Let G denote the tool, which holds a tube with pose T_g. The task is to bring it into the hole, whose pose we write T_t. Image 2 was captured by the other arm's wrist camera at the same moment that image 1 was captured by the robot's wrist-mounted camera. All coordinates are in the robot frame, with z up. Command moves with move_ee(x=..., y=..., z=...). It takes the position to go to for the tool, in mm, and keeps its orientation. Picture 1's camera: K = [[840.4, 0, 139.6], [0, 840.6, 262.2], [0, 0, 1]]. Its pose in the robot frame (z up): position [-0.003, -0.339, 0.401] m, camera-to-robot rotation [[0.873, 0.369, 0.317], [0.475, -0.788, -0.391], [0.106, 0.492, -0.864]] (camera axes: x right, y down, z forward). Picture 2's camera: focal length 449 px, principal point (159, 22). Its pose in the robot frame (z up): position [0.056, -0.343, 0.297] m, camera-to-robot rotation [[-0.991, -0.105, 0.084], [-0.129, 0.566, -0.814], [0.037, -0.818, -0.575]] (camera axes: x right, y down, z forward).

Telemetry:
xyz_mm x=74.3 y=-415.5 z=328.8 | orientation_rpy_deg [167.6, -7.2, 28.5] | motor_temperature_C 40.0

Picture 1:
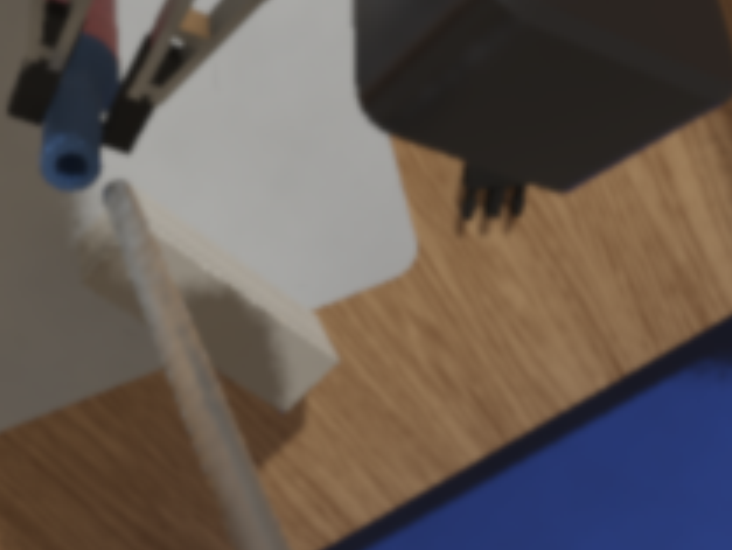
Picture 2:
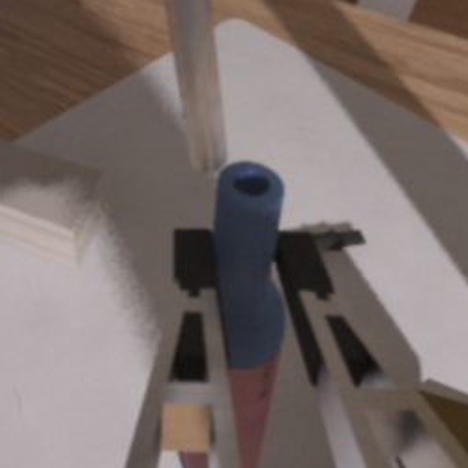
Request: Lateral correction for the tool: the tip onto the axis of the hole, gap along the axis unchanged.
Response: move_ee(x=64.0, y=-420.1, z=328.3)
